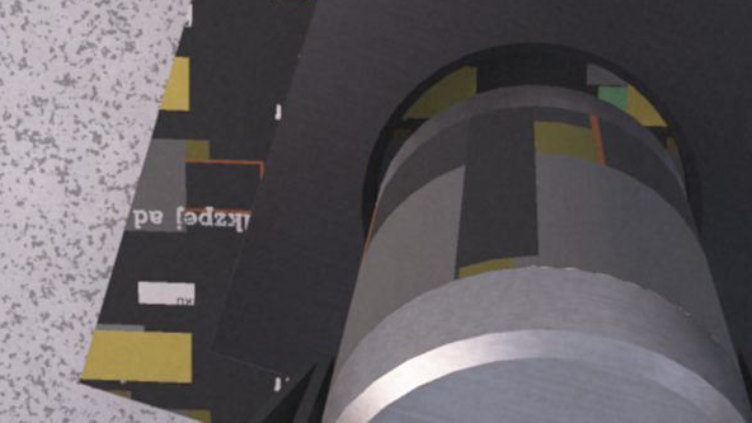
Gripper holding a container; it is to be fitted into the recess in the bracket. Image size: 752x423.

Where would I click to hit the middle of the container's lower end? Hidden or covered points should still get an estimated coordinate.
(532,222)

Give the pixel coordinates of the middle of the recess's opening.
(531,211)

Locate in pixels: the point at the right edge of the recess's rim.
(691,209)

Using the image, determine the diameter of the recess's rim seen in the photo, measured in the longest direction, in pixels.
319

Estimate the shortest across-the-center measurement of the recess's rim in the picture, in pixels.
308

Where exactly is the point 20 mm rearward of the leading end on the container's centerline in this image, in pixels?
(533,288)

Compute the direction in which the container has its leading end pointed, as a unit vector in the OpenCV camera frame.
[0.00, -0.37, 0.93]

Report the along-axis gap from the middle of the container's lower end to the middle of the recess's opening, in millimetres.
8.7

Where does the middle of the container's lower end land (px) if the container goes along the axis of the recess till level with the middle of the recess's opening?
(531,209)

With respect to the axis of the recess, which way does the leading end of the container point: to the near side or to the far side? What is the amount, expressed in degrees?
14° to the near side

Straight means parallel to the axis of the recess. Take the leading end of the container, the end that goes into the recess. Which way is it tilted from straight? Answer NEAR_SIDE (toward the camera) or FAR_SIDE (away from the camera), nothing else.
NEAR_SIDE

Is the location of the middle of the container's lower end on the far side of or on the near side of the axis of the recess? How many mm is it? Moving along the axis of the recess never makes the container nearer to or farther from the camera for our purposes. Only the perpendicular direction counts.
0.5 mm to the near side
